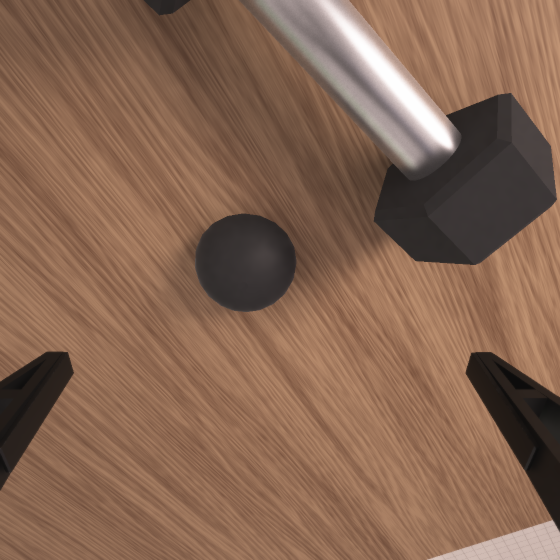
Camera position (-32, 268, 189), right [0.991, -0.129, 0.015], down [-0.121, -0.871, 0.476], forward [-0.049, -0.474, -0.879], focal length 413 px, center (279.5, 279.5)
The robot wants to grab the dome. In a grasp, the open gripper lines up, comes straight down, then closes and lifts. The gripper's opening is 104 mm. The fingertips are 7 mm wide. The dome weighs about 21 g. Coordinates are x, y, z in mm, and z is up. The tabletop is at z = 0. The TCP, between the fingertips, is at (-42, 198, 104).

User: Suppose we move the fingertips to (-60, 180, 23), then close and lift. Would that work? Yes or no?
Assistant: No

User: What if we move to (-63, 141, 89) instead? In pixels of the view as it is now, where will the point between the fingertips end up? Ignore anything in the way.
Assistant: (233, 464)

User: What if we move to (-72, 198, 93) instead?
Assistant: (168, 350)

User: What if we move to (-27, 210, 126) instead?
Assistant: (334, 375)

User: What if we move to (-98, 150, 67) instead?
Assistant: (148, 411)
